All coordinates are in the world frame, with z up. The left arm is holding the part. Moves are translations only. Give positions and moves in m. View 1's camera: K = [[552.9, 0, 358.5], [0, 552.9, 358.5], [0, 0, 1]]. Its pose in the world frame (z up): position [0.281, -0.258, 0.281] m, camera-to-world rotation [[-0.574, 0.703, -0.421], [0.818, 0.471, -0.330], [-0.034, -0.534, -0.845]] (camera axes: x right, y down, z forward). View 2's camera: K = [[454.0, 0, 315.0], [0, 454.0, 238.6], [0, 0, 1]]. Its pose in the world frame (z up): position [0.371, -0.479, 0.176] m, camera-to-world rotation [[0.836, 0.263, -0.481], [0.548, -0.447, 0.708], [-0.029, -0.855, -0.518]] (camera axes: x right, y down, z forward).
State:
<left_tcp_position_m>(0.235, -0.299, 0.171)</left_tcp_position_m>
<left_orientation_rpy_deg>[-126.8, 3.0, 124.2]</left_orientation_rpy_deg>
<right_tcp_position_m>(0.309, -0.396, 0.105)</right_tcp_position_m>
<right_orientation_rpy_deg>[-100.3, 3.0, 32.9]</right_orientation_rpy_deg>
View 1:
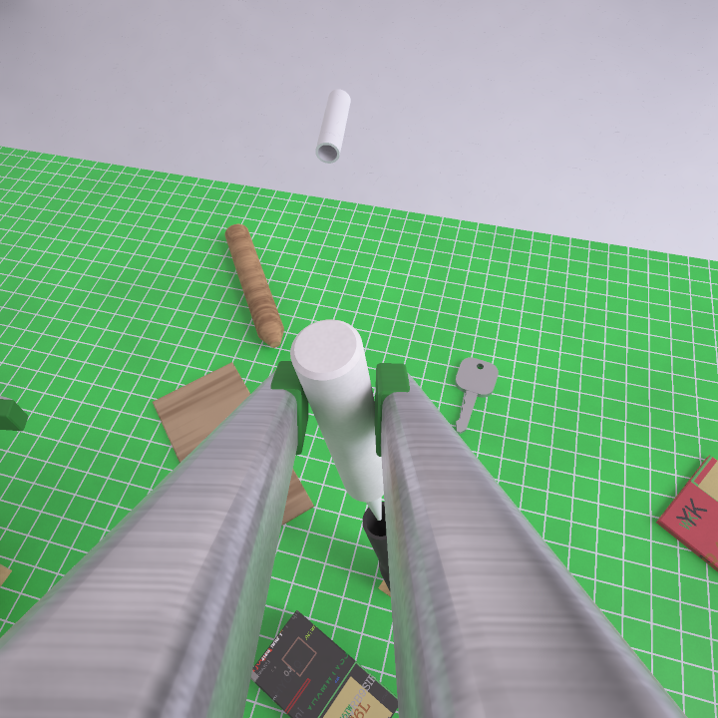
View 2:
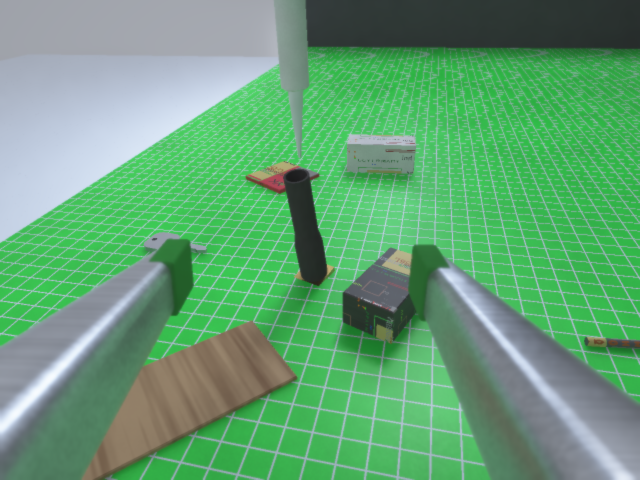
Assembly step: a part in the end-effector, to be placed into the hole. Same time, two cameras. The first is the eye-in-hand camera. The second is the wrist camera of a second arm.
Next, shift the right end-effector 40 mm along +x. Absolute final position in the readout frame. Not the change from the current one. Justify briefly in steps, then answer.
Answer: Now at (0.309, -0.396, 0.105)
Move by (0.040, 0.000, 0.000)
x: 0.309 + 0.040 = 0.349
y: -0.396 + 0.000 = -0.396
z: 0.105 + 0.000 = 0.105
Final answer: (0.349, -0.396, 0.105)
